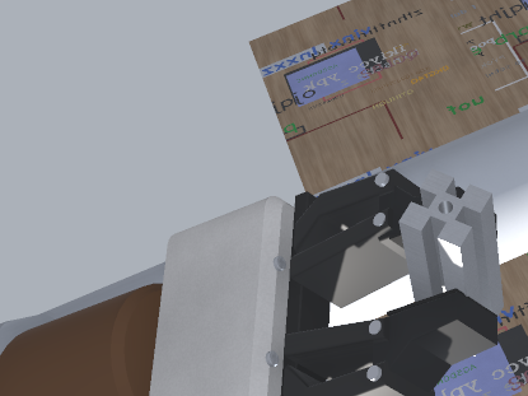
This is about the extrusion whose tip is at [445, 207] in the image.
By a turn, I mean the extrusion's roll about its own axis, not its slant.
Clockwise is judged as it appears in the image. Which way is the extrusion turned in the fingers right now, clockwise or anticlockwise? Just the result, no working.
clockwise
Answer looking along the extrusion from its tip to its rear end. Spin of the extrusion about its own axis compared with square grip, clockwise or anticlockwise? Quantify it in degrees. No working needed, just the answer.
28° clockwise
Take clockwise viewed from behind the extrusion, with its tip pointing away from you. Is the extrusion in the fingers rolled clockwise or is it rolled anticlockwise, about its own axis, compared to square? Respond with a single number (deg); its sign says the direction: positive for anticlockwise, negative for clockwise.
28
